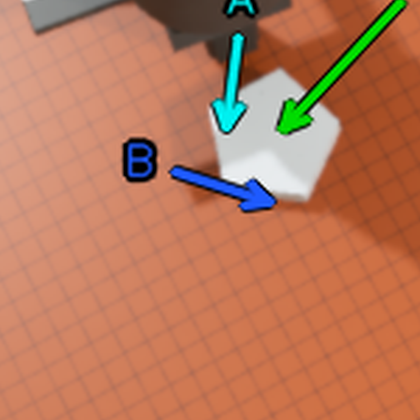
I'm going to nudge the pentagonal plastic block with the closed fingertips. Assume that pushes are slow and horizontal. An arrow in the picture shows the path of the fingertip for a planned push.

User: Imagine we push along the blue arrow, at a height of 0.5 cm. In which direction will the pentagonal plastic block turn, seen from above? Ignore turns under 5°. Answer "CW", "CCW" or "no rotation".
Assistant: CCW
